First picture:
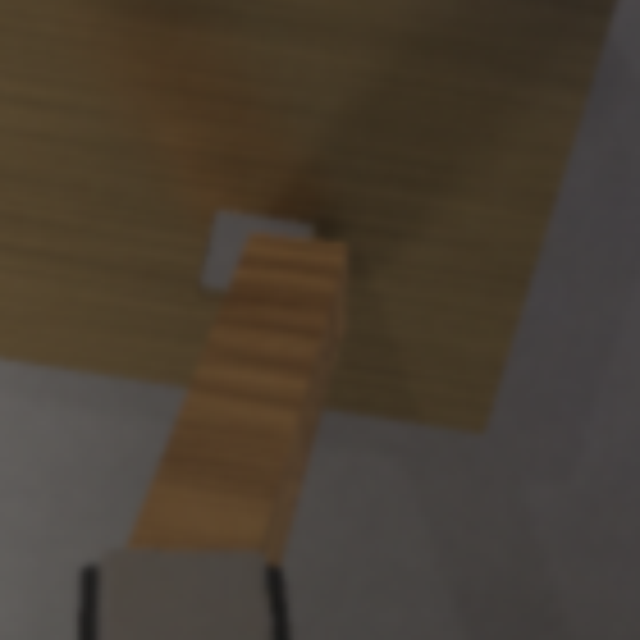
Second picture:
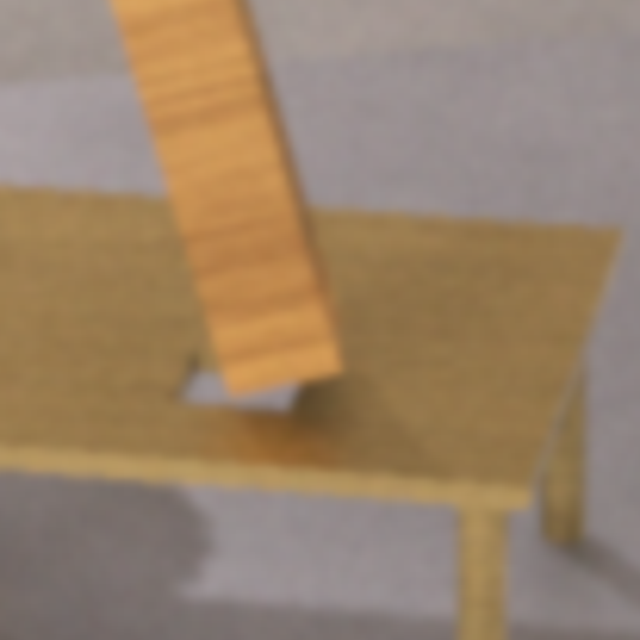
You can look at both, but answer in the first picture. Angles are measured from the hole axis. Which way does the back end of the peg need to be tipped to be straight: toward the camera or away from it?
The back end needs to be tipped away from the camera.
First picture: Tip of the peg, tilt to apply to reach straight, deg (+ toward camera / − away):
3°
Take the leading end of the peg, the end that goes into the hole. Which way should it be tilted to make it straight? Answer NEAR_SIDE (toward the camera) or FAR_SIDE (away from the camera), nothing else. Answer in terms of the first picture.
NEAR_SIDE
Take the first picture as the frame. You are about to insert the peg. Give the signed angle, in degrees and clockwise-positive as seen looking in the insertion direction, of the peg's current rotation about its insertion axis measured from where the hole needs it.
-11°
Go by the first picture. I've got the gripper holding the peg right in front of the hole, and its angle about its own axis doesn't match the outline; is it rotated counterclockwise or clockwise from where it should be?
It's rotated 11° counterclockwise from where it should be.
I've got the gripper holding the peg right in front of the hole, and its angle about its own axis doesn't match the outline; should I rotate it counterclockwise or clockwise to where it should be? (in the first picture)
Rotate it 11° clockwise.
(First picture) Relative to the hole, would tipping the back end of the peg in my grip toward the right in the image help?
Yes
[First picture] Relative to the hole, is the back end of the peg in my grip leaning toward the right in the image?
No
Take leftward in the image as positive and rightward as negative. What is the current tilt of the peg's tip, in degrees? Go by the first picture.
-14°
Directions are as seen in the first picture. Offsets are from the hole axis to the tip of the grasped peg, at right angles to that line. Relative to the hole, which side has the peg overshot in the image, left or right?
Right
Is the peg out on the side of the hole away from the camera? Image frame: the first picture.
Yes
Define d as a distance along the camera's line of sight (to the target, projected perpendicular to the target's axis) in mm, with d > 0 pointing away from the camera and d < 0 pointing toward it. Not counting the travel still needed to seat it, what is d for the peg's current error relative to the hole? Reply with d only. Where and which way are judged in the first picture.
1.6
